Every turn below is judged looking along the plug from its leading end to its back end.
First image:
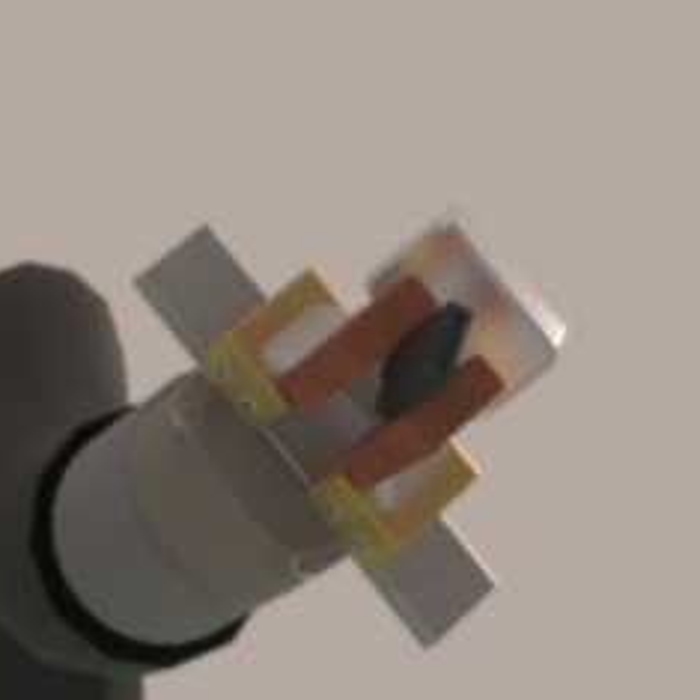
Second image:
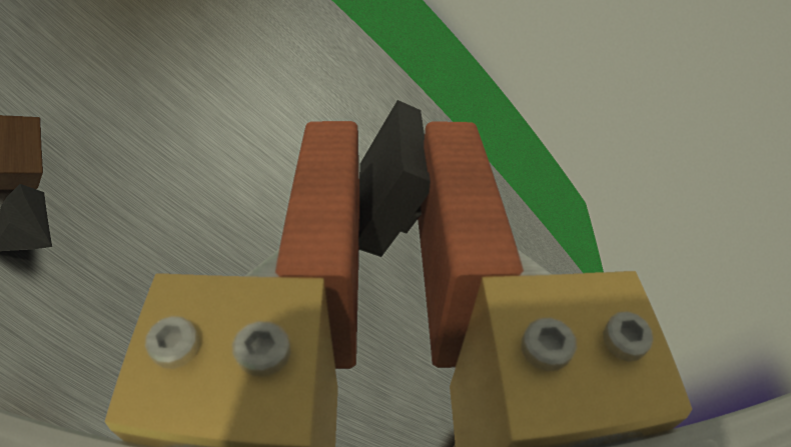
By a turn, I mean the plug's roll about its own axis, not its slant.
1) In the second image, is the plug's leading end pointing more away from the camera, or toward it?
Away
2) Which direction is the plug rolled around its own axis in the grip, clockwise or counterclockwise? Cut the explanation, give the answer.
Counterclockwise
